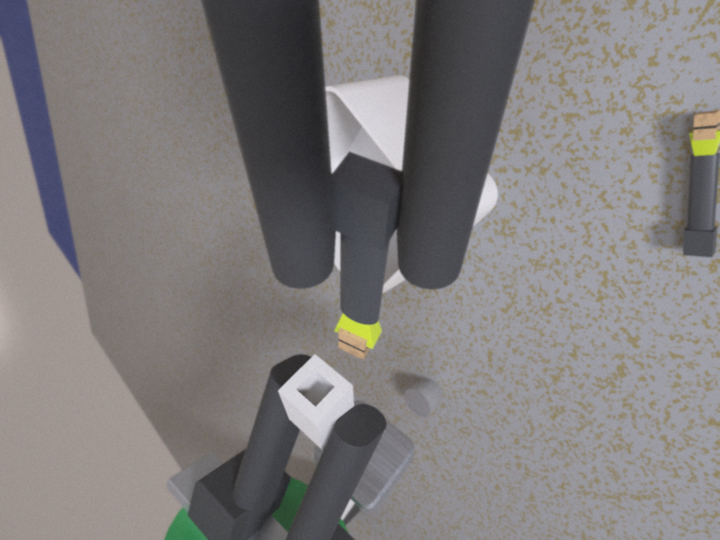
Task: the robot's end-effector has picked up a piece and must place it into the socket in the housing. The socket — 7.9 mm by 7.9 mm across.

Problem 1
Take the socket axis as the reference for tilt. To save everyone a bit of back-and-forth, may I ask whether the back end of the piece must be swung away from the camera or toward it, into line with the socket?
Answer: Away

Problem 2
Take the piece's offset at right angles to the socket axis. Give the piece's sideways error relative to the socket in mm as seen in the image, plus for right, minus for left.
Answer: +13 mm

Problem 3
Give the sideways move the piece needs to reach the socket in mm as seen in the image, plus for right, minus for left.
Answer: -13 mm

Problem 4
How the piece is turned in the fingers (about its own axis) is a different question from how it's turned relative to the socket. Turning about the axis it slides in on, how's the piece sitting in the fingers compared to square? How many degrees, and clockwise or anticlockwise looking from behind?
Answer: 26 degrees clockwise

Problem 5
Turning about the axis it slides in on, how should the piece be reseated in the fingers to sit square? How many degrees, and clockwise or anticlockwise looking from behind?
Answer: 26 degrees anticlockwise

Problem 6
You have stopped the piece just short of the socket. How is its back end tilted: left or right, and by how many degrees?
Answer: Right, 2°

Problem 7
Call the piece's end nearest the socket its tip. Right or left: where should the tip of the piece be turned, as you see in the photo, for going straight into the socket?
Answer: right

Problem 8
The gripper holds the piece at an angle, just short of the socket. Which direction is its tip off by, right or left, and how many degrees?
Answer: Left, 2 degrees

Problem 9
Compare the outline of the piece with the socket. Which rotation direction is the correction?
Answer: Clockwise

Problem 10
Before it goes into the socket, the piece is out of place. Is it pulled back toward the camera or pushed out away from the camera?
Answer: Pushed out

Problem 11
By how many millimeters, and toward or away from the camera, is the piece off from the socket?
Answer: 7 mm away from the camera.
